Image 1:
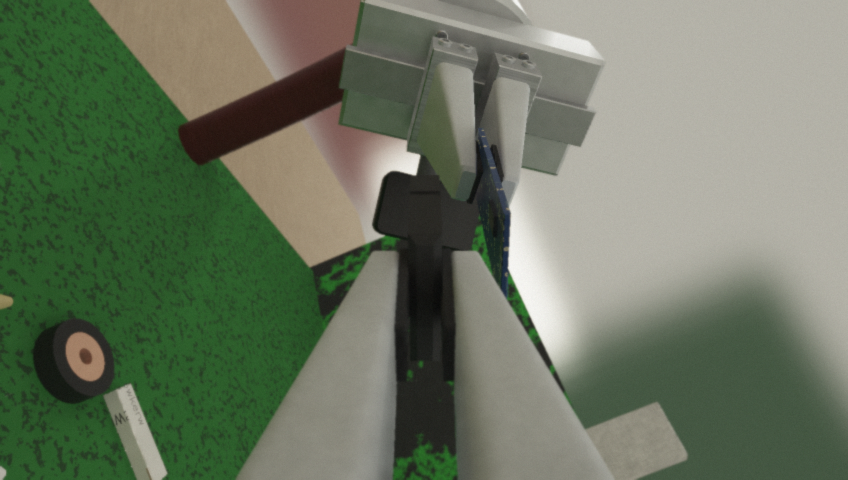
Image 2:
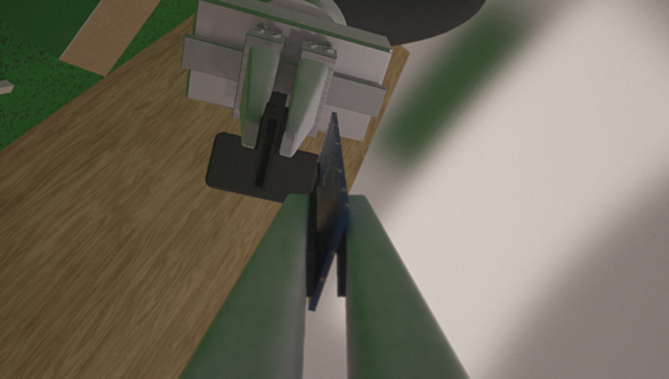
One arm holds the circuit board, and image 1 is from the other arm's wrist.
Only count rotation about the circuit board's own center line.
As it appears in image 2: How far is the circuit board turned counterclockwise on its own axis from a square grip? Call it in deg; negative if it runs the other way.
-16
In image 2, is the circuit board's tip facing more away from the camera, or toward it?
away
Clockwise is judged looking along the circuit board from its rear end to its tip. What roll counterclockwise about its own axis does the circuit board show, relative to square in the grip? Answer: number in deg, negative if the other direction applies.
-16
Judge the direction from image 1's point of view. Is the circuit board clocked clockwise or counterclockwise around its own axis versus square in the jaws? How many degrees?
16 degrees counterclockwise
